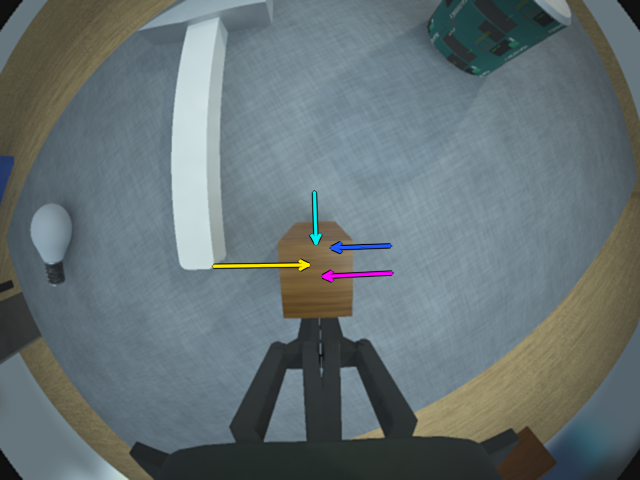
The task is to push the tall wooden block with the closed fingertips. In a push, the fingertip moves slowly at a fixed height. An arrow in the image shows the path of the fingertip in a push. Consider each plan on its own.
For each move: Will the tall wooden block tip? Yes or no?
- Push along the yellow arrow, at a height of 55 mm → Yes
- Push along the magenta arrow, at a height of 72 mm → Yes
